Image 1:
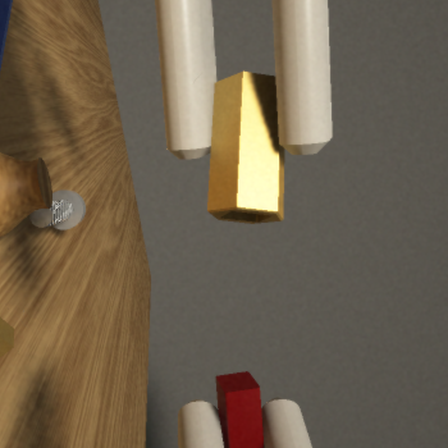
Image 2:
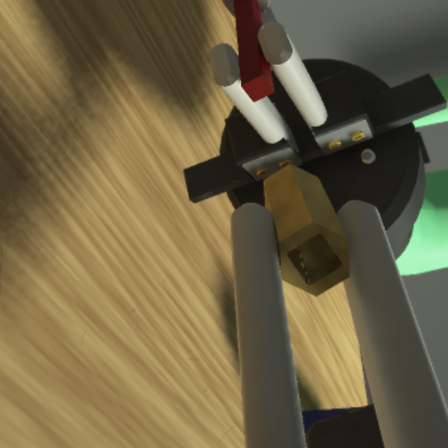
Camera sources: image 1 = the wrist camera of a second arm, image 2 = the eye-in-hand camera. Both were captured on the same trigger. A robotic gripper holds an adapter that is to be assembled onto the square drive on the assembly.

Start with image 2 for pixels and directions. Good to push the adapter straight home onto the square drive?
Not yet. Tilt the adapter's rear end 4° to the left and 22° away from the viewer, pivoting on its leading end. Move the adapter 4 mm to the left and 4 mm toward the viewer. Then guide it straight on.
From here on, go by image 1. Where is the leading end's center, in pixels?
(245, 216)
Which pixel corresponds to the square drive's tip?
(237, 381)
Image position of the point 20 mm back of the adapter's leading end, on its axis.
(250, 102)
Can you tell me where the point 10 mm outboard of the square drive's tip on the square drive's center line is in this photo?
(233, 327)
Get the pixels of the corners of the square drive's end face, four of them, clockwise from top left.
(214, 376), (248, 371), (260, 387), (224, 393)
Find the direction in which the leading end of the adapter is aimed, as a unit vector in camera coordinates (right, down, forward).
[-0.09, 0.96, -0.25]
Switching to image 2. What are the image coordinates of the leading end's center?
(291, 193)
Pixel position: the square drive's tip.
(257, 89)
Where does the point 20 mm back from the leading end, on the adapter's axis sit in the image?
(311, 249)
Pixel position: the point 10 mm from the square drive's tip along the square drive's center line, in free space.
(261, 115)
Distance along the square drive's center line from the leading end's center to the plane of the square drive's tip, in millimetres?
30 mm
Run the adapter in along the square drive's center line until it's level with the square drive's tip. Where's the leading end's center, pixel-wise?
(274, 99)
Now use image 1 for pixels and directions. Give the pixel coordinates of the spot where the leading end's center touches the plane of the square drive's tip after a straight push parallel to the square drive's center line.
(257, 394)
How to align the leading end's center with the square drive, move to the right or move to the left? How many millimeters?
left, 3 mm
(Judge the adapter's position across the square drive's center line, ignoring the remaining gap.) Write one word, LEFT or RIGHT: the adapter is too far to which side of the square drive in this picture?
RIGHT
